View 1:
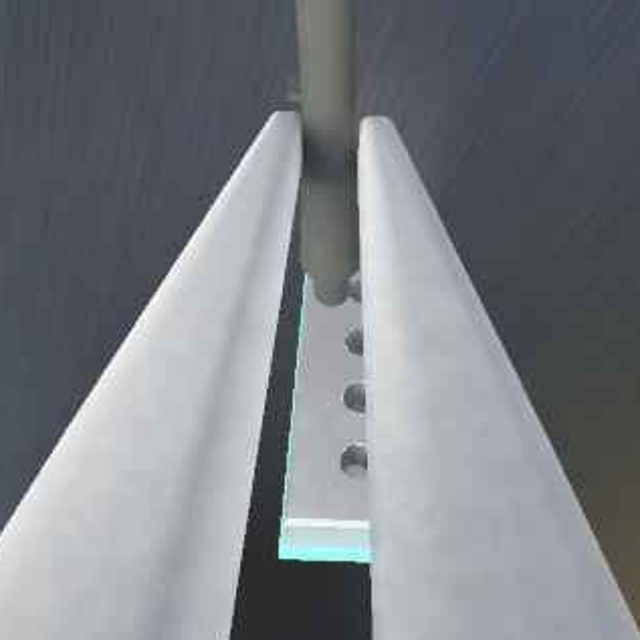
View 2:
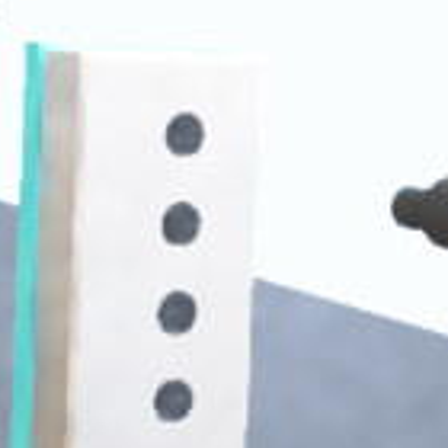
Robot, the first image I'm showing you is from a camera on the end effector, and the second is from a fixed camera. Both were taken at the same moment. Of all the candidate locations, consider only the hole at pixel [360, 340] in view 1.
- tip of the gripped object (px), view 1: (331, 291)
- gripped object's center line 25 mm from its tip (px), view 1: (330, 190)
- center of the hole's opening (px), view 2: (177, 313)
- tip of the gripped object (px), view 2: (406, 207)
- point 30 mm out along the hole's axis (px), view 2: (291, 336)
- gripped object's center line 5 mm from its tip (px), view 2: (429, 210)
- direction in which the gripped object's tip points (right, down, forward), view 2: [-0.62, -0.16, 0.77]
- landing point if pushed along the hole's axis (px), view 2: (221, 180)
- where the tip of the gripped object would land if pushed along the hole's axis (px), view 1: (325, 427)
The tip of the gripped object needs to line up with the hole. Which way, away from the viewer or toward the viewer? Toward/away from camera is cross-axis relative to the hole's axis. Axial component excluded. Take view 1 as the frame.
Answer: away
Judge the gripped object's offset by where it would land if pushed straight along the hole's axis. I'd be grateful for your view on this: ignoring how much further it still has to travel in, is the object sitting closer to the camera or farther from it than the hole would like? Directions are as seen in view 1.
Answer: closer
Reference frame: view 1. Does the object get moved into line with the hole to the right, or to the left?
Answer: right
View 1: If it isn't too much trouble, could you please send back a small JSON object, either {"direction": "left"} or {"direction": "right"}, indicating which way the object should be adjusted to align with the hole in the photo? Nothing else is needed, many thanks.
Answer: {"direction": "right"}
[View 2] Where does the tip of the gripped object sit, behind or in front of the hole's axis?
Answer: behind
